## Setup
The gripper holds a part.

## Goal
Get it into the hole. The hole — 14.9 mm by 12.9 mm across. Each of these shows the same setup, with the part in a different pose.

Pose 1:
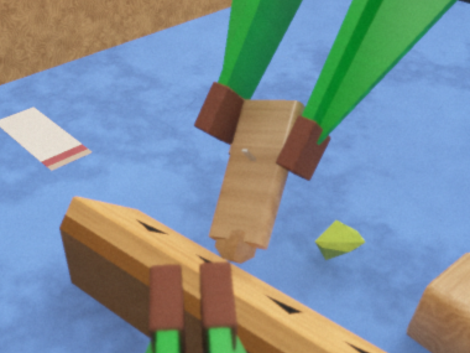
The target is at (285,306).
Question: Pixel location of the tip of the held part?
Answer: (232,260)

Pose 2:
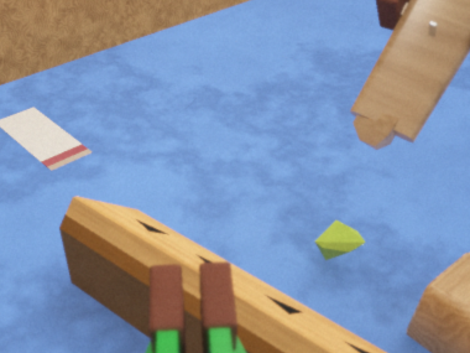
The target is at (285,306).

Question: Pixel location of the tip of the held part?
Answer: (370,145)

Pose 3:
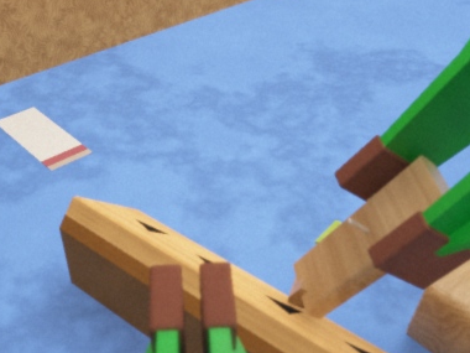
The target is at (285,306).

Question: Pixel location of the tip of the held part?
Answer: (293,300)

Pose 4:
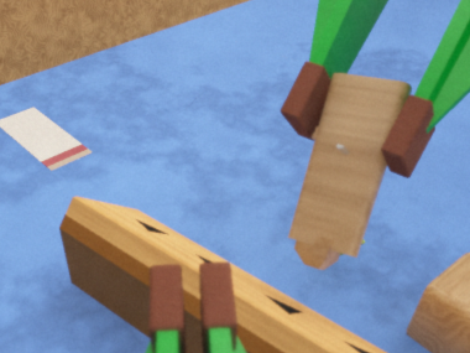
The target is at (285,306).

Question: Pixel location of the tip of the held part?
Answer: (315,267)

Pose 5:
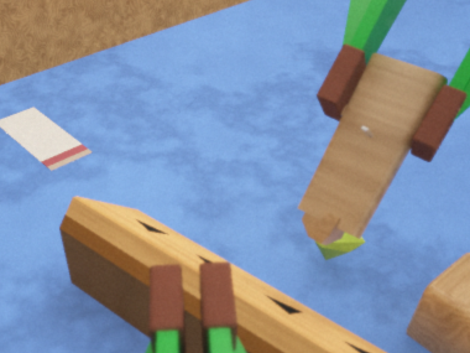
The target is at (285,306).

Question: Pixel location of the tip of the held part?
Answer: (318,241)

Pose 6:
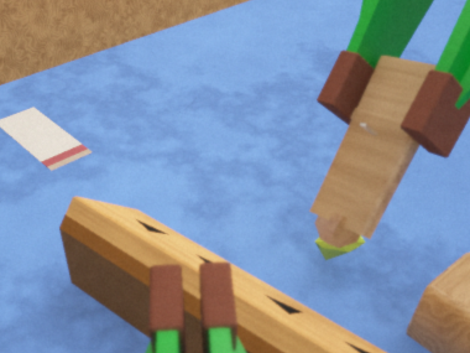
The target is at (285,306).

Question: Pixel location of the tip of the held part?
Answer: (329,243)

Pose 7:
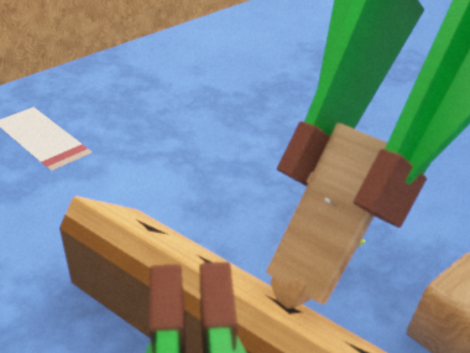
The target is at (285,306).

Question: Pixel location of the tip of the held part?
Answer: (286,305)
